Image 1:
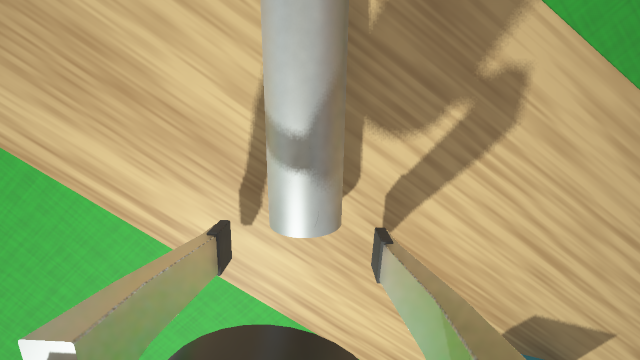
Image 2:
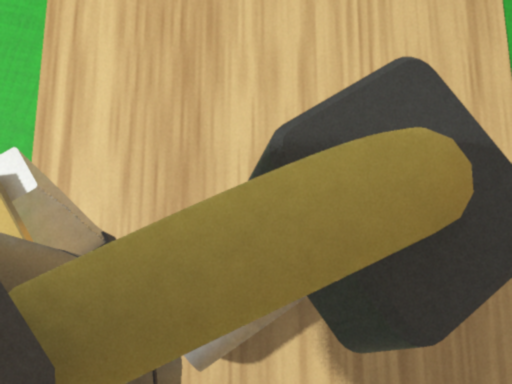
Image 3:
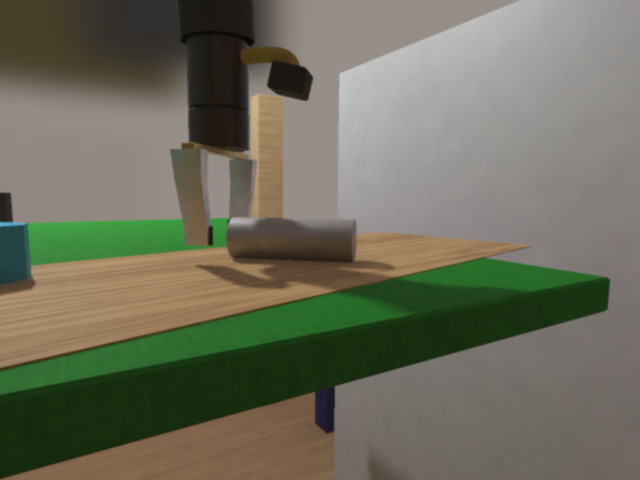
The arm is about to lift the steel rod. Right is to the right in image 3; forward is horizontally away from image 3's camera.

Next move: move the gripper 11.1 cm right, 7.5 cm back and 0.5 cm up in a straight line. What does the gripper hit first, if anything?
The steel rod
